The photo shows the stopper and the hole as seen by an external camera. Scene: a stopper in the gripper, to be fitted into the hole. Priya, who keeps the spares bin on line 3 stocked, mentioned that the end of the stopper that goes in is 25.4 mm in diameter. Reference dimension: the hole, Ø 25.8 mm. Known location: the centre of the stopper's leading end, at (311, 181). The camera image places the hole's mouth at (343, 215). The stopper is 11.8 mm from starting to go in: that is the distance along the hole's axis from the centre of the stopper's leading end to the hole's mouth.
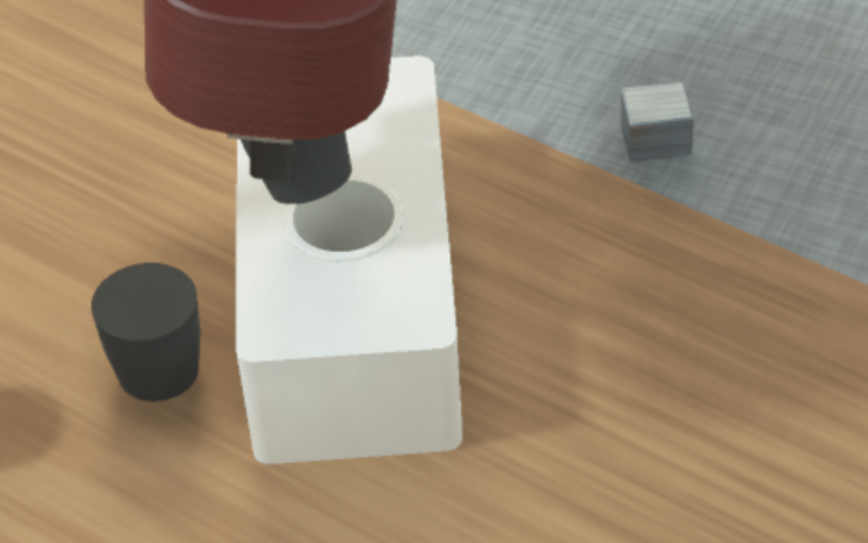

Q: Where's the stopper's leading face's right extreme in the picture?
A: (352, 168)

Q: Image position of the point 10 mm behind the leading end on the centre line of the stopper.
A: (298, 146)

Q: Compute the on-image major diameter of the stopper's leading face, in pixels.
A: 86 px

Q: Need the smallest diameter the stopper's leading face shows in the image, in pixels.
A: 38 px

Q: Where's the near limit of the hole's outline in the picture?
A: (347, 251)

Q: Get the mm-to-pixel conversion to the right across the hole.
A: 4.0

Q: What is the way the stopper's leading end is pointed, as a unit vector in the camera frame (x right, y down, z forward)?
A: [0.28, 0.81, 0.52]

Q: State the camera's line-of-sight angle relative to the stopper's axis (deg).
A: 63°

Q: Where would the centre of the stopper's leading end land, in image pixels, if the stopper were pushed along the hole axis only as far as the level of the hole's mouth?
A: (315, 214)

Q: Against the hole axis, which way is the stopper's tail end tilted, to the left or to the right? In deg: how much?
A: left, 12°

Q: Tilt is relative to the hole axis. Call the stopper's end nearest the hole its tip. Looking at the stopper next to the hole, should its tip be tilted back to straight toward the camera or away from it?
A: Its tip should be tilted back away from the camera.

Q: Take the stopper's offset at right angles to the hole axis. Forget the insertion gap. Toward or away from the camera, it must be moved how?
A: Toward the camera

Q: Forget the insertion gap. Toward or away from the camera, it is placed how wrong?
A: Too far away from the camera

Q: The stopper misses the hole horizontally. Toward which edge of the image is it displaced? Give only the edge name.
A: left
